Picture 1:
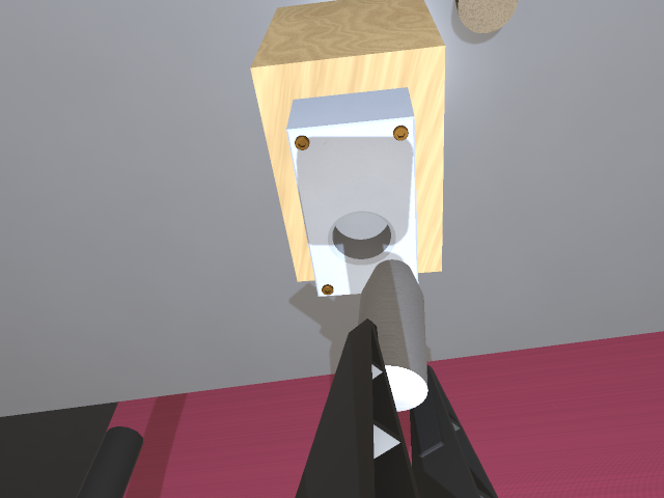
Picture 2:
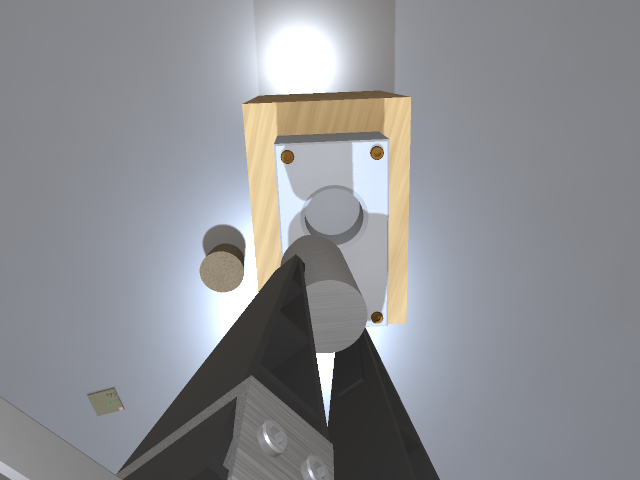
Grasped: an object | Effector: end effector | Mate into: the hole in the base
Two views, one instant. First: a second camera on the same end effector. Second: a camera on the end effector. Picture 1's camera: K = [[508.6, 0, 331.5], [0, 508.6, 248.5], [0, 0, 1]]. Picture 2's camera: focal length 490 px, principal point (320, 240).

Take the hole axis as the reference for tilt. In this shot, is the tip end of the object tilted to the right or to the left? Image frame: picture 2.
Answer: It's tilted to the left.
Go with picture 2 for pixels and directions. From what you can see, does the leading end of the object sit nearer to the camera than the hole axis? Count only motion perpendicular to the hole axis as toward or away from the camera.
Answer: No
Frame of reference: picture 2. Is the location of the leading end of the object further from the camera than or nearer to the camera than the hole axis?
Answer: Further
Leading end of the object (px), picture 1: (392, 274)
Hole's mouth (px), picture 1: (361, 239)
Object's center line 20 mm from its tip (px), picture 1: (391, 311)
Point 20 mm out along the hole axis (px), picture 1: (362, 268)
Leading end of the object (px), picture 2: (308, 253)
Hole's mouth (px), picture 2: (334, 218)
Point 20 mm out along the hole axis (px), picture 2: (337, 232)
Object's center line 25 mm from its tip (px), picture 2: (316, 278)
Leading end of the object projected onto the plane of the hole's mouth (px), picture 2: (307, 230)
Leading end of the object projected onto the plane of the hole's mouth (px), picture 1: (388, 228)
